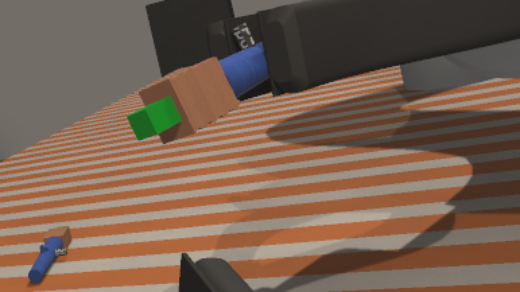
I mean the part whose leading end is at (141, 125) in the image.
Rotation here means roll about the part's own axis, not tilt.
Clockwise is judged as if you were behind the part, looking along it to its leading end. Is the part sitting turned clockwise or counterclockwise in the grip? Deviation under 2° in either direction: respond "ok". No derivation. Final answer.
Clockwise

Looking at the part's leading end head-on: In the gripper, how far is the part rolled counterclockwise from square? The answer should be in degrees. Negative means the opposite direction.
10.9

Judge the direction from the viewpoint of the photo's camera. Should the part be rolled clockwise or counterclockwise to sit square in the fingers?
Clockwise
